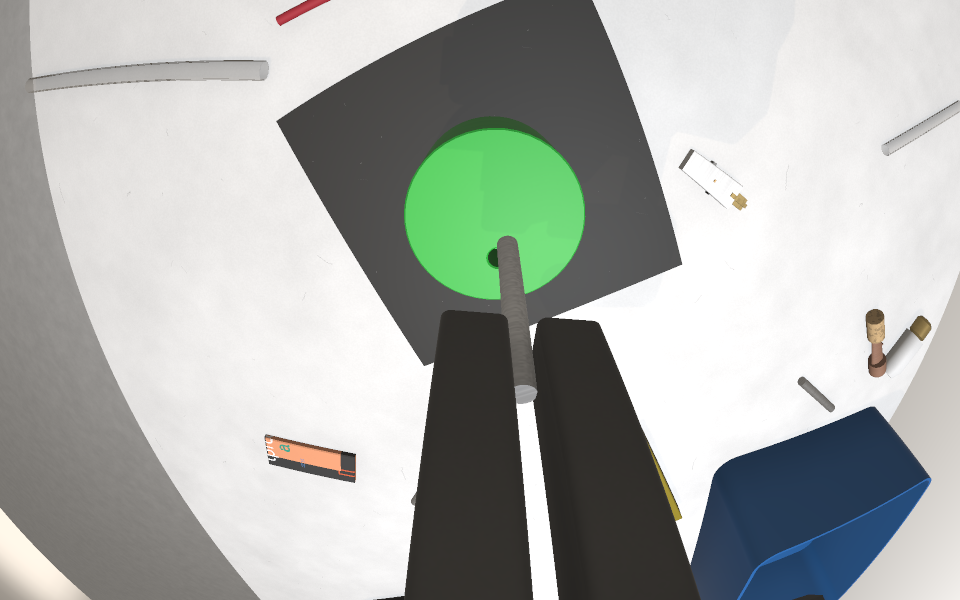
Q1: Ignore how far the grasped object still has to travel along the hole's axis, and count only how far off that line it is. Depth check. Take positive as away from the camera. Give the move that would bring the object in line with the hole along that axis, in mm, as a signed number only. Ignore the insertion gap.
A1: +9.0
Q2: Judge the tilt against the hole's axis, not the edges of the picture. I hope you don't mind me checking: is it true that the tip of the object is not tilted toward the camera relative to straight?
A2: No
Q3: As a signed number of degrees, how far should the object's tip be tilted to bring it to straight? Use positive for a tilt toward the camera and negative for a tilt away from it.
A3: -11°
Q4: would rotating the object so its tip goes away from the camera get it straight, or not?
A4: yes
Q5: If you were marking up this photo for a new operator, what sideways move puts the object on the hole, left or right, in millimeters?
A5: Left, 3.1 mm
